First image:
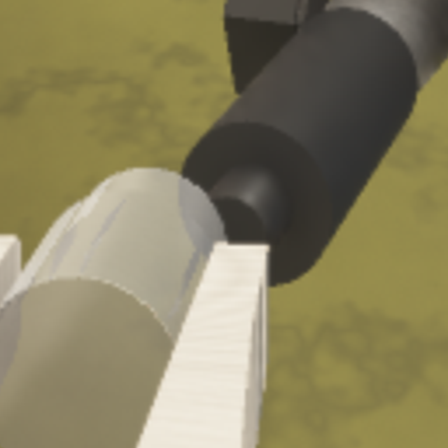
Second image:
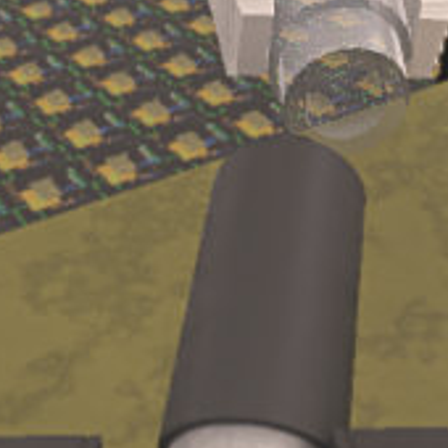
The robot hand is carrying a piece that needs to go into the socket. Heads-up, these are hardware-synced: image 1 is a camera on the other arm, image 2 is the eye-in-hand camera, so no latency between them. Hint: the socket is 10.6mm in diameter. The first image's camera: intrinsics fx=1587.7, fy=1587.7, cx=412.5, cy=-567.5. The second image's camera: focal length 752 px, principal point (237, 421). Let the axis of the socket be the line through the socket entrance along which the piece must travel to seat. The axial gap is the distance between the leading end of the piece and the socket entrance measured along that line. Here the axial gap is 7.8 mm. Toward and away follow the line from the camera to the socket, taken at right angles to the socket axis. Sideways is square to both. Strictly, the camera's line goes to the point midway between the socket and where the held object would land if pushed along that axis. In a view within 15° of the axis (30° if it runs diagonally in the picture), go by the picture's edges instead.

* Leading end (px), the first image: (231, 234)
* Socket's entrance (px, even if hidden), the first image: (150, 245)
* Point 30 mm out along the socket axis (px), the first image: (214, 120)
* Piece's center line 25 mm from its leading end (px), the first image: (307, 134)
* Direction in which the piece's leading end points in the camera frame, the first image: [-0.27, 0.01, -0.96]
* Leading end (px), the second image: (293, 161)
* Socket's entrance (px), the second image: (345, 105)
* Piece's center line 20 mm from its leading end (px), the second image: (276, 284)
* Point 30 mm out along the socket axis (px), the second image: (373, 292)
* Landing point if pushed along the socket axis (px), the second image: (289, 118)
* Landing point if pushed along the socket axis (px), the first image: (215, 272)

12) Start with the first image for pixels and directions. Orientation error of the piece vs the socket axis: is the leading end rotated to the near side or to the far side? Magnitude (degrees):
Far side, 5°

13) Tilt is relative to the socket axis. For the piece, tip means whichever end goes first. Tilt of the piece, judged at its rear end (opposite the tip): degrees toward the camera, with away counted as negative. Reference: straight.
5°

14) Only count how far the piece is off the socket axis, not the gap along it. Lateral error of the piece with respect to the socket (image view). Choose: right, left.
Right

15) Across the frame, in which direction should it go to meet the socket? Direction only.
left

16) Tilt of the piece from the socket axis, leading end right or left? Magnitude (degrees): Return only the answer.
Left, 9°

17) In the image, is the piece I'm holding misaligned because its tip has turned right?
No

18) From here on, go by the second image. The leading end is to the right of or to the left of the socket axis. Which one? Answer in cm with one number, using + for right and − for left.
-0.73

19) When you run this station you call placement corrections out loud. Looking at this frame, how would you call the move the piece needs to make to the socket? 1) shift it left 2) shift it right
2
